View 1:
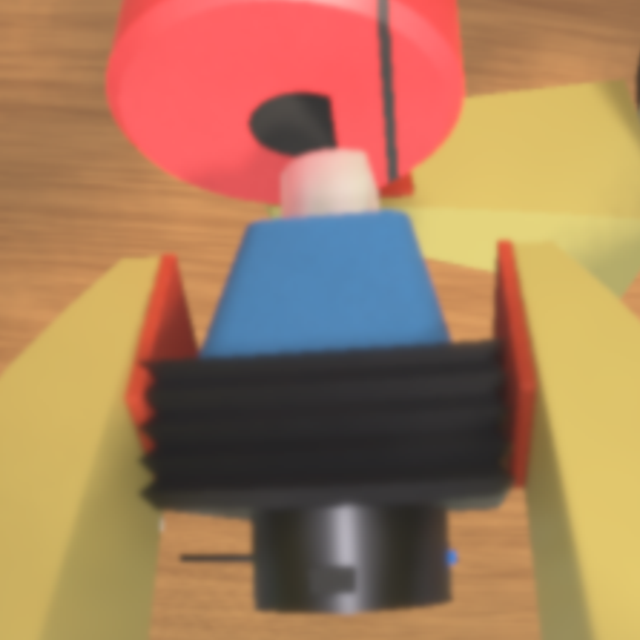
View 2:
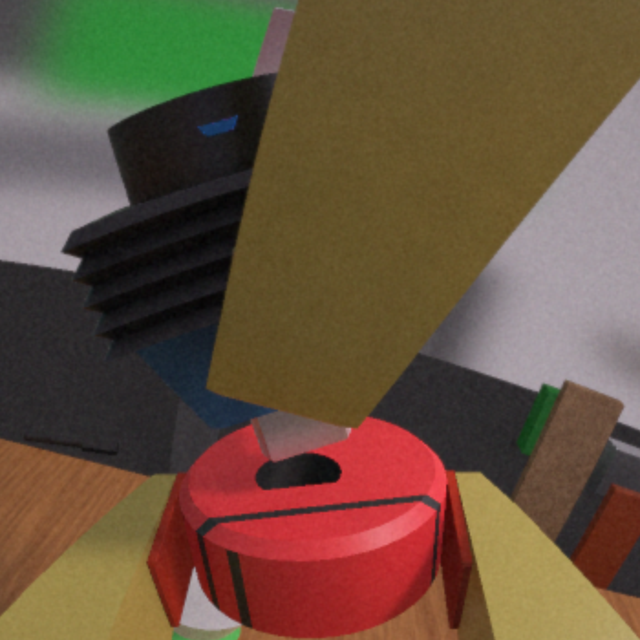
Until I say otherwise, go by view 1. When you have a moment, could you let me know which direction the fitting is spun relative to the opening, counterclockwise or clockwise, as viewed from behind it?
Counterclockwise

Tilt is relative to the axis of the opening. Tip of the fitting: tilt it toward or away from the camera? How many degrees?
Away, 11°

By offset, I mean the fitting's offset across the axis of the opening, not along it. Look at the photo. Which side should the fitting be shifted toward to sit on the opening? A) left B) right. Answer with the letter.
A

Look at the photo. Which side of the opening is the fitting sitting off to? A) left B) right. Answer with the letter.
B

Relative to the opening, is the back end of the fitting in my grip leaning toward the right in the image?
Yes

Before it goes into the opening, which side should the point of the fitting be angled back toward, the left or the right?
It should be angled back toward the right.

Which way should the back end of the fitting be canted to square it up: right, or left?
It should be canted left.

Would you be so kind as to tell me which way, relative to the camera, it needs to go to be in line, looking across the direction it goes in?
Away from the camera
